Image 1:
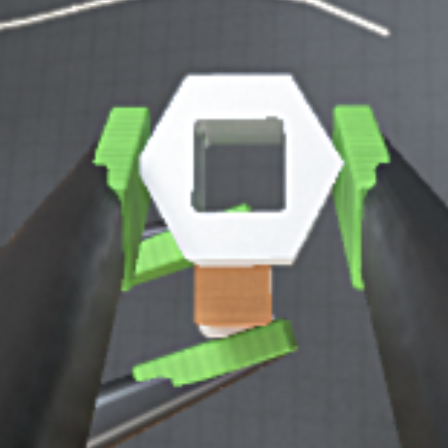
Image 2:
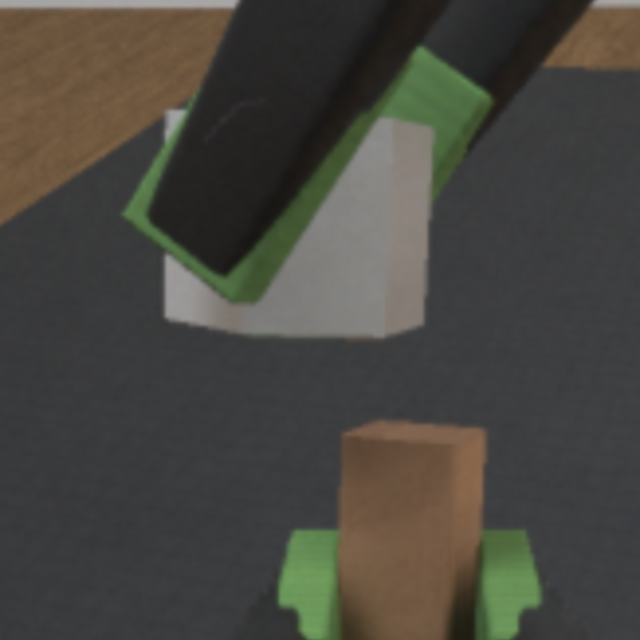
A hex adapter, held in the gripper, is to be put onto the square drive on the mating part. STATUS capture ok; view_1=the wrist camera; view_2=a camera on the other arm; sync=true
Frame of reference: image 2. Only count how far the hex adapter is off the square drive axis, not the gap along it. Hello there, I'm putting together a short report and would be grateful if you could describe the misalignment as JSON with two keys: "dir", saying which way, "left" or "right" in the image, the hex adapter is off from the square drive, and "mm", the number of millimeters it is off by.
{"dir": "left", "mm": 13.3}

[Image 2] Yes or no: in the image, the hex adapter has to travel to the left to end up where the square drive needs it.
No

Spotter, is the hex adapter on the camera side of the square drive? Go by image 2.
No

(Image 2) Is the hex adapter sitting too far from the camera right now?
Yes

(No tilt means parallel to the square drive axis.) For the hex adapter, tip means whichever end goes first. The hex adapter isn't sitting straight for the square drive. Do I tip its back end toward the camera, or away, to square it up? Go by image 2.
Away

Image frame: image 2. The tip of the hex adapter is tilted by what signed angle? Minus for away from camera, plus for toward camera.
-3°
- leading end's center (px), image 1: (245, 184)
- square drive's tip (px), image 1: (232, 284)
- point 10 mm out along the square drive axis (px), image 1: (232, 281)
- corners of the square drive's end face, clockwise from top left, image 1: (195, 245), (270, 245), (271, 324), (194, 325)
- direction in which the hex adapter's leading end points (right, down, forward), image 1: [0.05, 0.31, 0.95]
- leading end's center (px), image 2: (296, 323)
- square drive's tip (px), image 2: (415, 432)
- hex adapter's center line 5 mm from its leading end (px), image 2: (298, 278)
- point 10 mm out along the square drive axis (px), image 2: (419, 338)
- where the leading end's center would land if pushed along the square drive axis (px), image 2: (294, 419)
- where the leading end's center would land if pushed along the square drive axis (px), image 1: (245, 193)
